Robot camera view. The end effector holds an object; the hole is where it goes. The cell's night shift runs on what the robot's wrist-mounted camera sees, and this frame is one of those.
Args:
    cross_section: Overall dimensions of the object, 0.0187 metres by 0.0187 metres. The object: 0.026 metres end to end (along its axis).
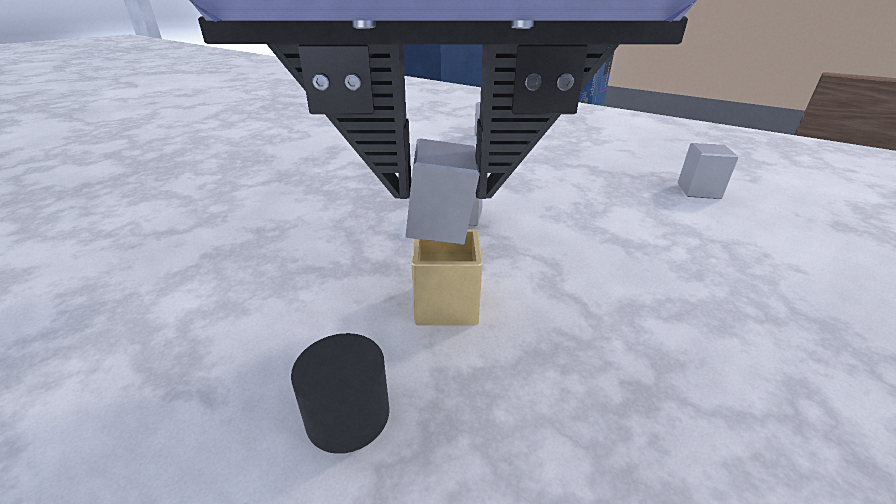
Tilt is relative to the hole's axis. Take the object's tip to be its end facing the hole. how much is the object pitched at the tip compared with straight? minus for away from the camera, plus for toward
-4°
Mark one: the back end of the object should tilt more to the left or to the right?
left
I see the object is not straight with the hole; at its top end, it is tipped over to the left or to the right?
It is tipped to the right.
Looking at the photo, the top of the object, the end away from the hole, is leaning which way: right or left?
right
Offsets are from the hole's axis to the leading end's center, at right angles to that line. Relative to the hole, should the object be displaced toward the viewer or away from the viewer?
Away from the viewer
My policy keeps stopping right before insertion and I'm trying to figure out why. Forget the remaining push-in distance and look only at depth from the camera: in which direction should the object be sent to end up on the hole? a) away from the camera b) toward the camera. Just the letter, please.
a
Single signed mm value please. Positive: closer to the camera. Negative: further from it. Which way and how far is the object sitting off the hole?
3
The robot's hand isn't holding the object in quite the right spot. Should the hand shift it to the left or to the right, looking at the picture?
It should shift it to the right.
